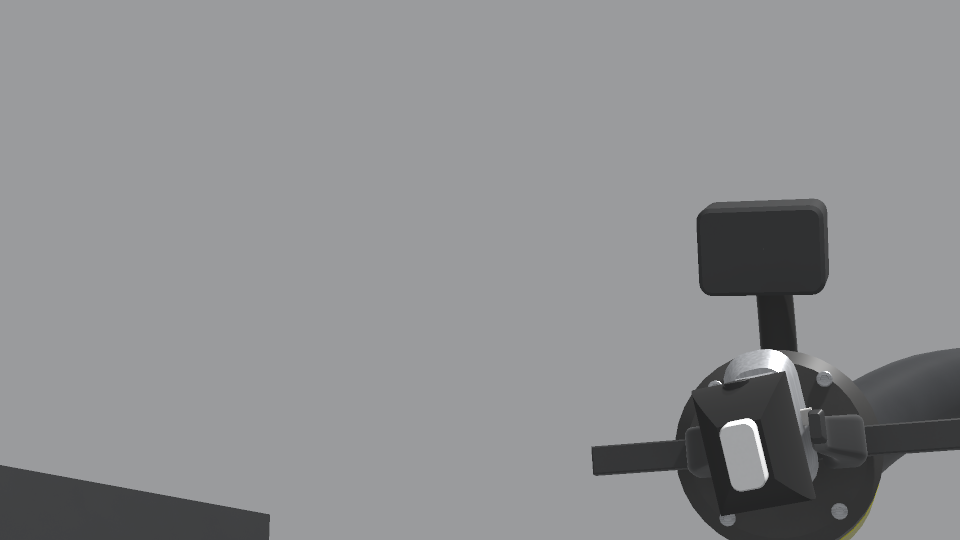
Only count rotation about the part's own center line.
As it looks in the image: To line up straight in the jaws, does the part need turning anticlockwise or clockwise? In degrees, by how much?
7 degrees clockwise
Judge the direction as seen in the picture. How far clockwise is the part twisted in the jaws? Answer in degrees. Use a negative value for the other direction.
-7
